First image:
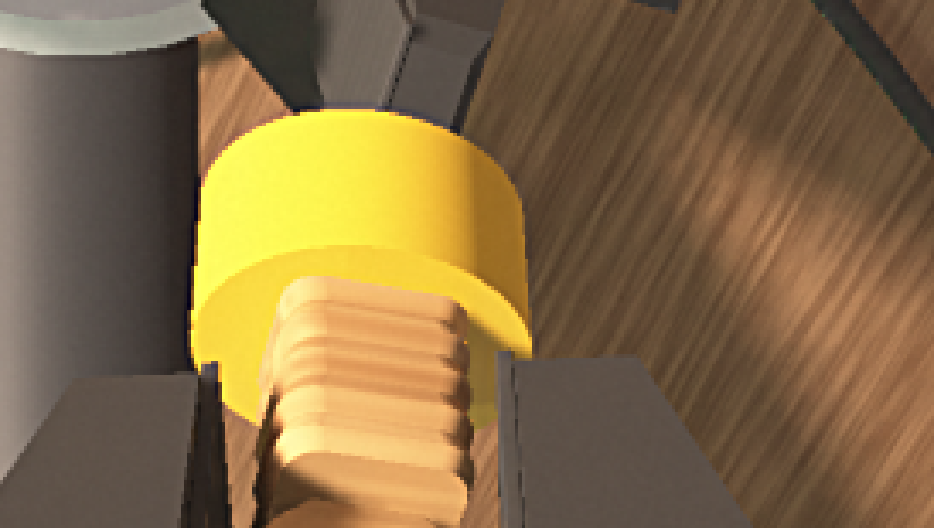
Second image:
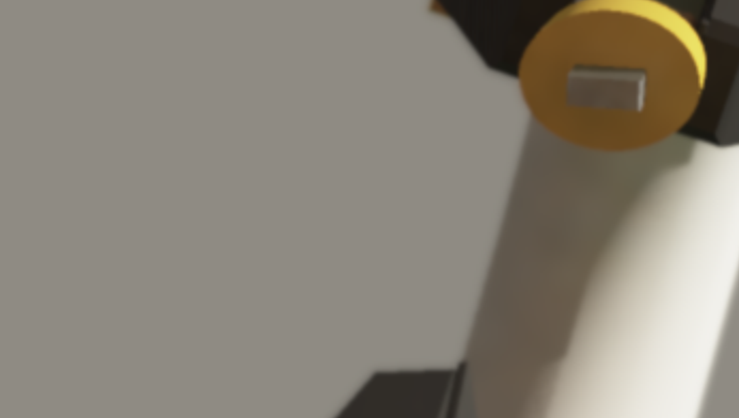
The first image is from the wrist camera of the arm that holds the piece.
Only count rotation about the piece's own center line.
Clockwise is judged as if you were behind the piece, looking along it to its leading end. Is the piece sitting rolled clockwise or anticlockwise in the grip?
Clockwise
